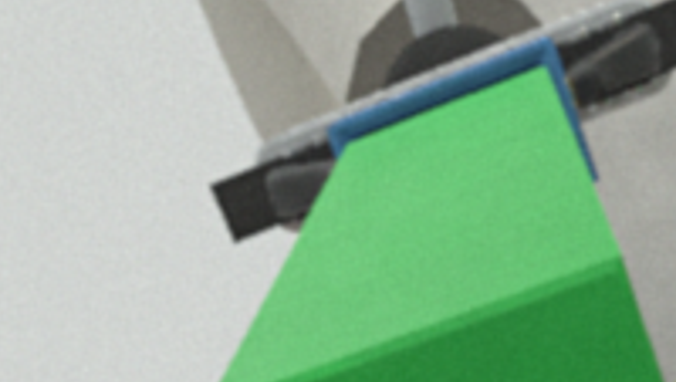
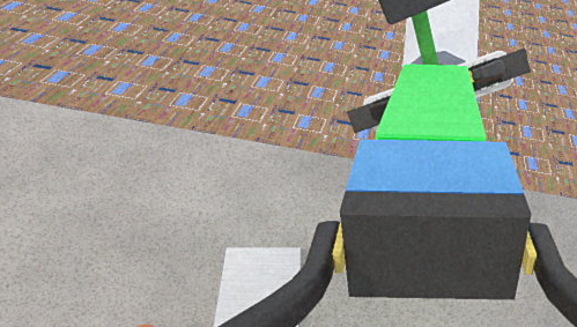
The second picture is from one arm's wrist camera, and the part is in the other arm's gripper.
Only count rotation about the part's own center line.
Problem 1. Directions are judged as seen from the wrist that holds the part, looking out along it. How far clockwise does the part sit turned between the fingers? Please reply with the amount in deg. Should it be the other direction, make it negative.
-19.6
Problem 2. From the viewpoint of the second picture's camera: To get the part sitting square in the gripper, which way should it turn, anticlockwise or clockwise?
Anticlockwise
